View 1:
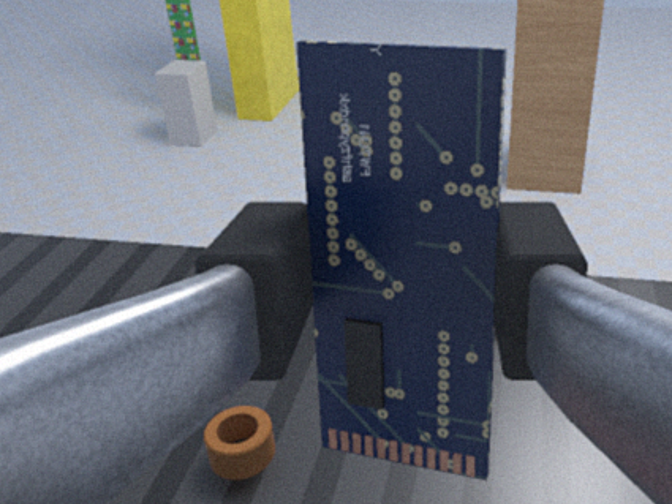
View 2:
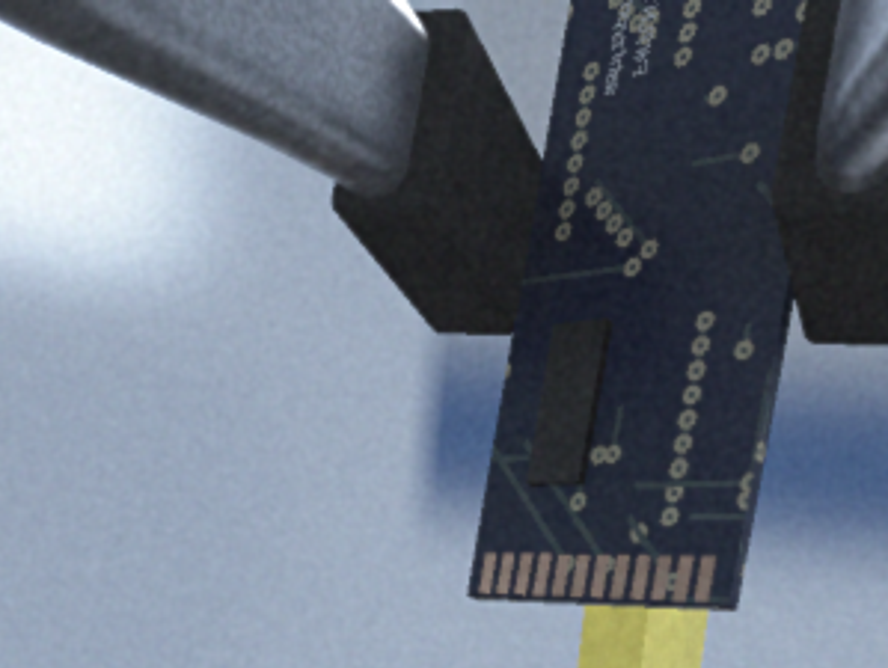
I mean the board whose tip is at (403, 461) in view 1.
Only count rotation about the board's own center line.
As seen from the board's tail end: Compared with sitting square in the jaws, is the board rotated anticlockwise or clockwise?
clockwise
